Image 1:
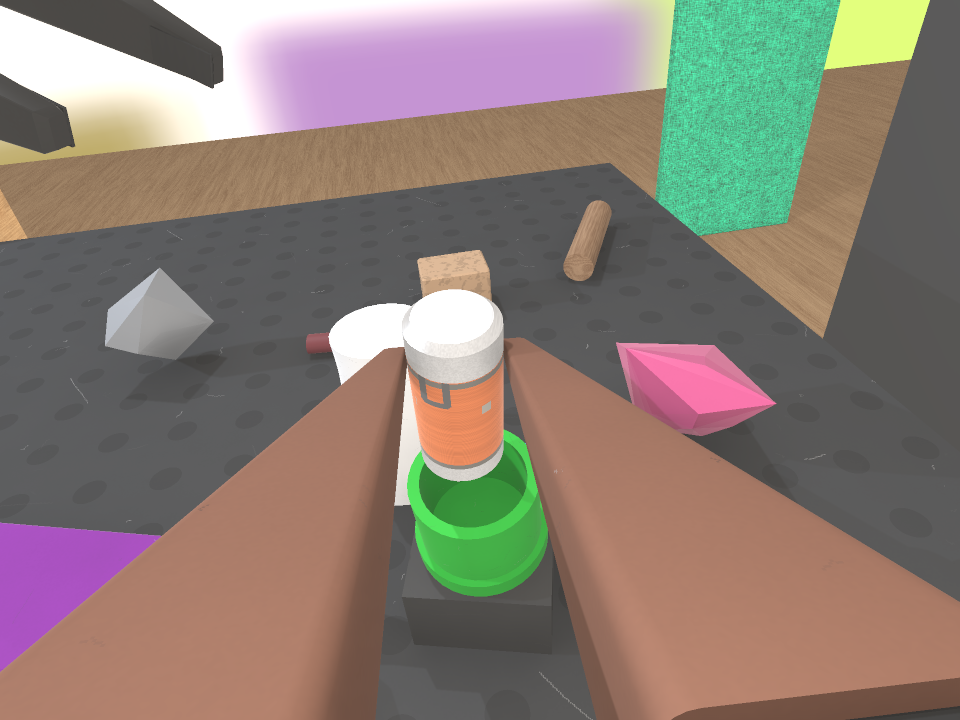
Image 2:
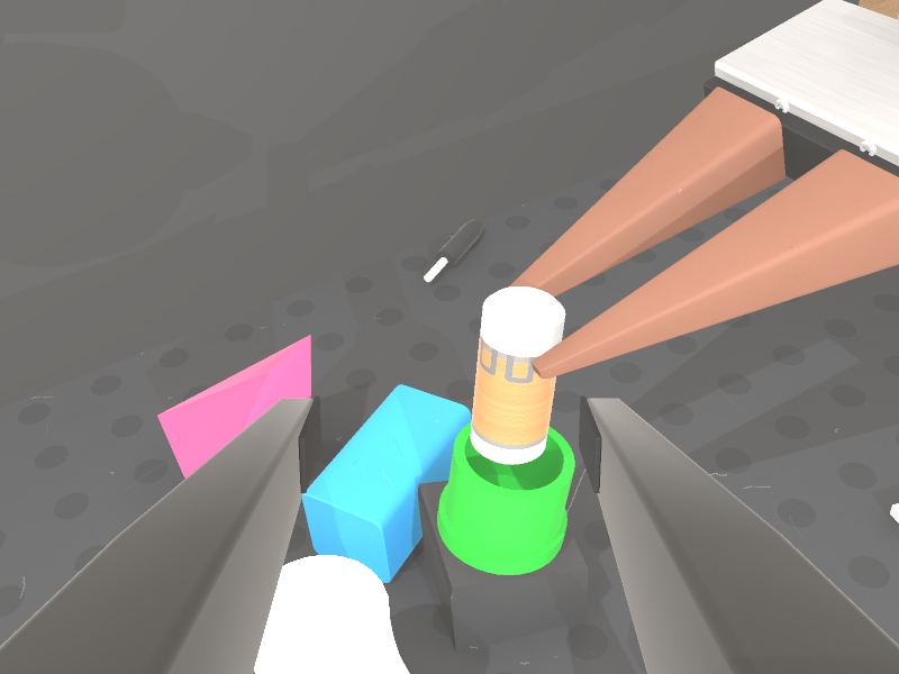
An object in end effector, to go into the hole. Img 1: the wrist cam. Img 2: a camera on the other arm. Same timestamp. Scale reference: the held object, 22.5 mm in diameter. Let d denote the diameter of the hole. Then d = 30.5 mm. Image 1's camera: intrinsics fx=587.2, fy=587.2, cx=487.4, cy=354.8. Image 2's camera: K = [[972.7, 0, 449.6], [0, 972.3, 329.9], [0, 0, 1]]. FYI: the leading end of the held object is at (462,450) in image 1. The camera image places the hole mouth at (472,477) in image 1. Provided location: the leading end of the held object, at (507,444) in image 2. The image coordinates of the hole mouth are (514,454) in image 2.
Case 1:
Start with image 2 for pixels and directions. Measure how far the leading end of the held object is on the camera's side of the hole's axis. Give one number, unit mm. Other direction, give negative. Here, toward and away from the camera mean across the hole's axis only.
4.0
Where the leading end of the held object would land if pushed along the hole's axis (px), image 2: (504,461)
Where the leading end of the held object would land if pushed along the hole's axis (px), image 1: (465,465)
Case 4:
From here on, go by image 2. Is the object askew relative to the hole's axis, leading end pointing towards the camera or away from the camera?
Towards
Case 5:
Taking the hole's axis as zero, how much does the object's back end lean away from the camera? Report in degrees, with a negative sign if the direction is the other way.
3
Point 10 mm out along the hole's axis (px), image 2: (519,429)
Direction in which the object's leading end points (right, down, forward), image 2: [-0.06, 0.84, 0.54]
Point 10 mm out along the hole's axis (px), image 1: (469,456)
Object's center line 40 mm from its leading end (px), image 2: (521,331)
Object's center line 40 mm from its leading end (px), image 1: (454,345)
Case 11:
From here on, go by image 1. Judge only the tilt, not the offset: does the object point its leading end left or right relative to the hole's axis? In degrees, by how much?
Left, 4°
